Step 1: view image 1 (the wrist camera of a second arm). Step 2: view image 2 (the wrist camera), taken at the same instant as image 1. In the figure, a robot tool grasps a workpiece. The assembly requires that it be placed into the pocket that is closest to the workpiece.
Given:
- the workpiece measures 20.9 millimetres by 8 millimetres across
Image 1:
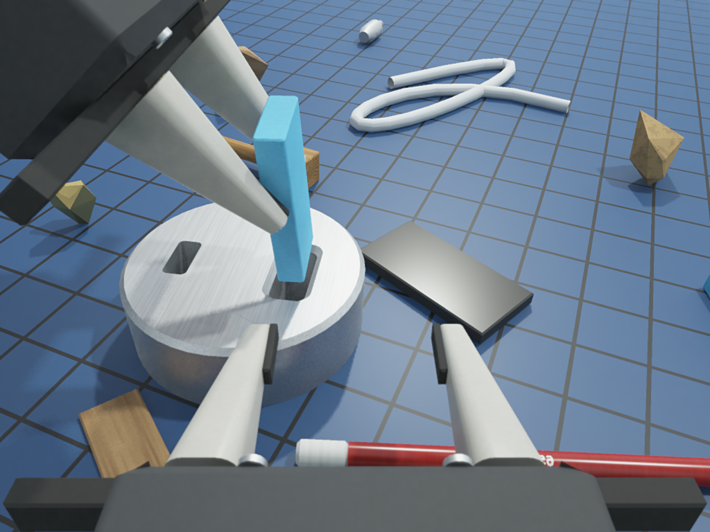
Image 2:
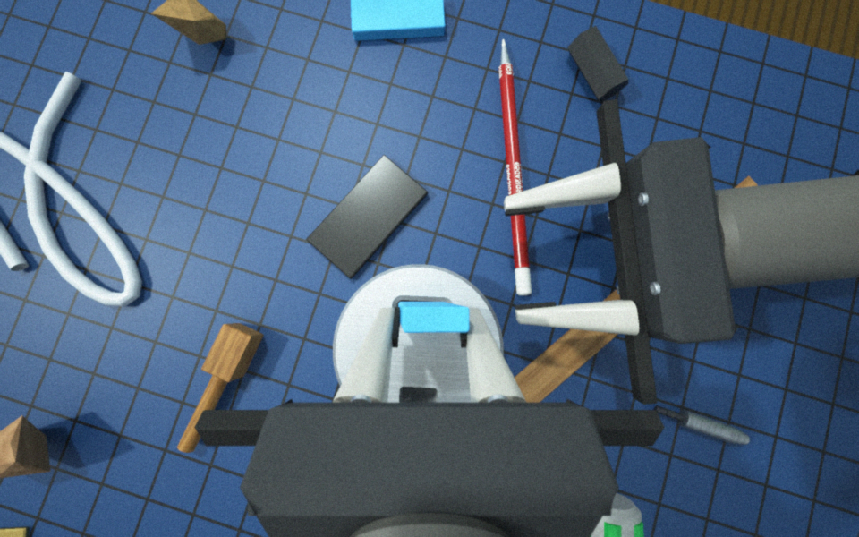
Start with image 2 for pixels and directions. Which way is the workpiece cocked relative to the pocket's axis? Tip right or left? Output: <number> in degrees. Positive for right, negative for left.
-6.1
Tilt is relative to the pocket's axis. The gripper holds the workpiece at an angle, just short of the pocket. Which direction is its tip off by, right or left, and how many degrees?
Left, 6.1 degrees
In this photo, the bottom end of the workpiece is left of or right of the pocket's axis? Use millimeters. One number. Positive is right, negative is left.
0
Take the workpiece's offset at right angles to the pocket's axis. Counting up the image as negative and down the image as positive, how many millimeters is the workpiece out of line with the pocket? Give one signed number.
-1 mm
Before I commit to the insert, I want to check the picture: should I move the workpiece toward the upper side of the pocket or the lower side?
Move it toward the lower side in the picture.
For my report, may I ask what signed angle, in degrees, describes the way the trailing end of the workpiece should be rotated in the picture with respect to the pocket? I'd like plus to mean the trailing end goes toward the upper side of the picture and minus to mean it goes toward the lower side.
+2.9°
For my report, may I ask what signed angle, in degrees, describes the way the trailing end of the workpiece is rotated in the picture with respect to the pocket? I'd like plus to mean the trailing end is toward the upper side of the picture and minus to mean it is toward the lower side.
-2.9°
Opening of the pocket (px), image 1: x=293, y=269
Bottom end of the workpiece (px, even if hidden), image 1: x=296, y=258
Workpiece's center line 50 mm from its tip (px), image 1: x=275, y=116
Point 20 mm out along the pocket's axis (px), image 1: x=291, y=218
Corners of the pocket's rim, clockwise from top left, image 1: x=285, y=245, x=318, y=248, x=303, y=297, x=266, y=293
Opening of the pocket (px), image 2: x=422, y=313
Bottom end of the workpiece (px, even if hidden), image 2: x=422, y=310
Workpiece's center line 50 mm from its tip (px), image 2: x=436, y=319
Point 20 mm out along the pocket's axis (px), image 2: x=421, y=313
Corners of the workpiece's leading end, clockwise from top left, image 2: x=399, y=302, x=444, y=302, x=444, y=318, x=399, y=319
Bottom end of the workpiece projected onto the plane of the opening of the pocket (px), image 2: x=422, y=310
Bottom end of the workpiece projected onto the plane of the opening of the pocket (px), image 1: x=297, y=270
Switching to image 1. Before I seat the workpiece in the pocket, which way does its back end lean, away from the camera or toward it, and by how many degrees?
Toward the camera, by 5.4 degrees.
